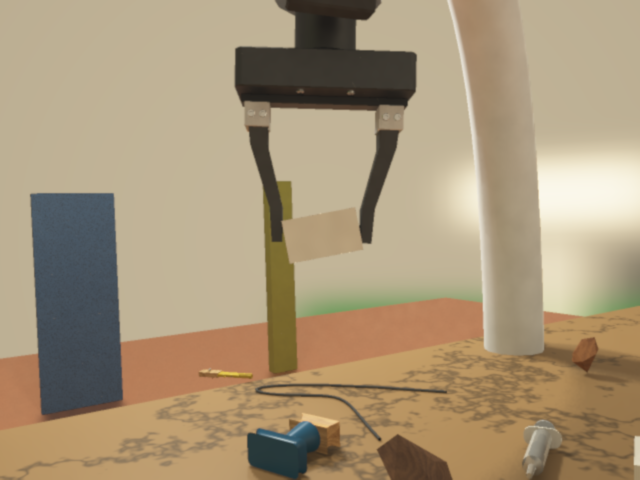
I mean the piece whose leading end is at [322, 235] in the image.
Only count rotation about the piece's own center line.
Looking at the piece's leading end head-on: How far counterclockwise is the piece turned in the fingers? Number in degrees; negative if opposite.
12

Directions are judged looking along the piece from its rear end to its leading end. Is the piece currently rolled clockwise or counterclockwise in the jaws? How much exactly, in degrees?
clockwise, 12°

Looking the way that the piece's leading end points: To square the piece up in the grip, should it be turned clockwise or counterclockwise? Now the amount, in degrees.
counterclockwise, 12°
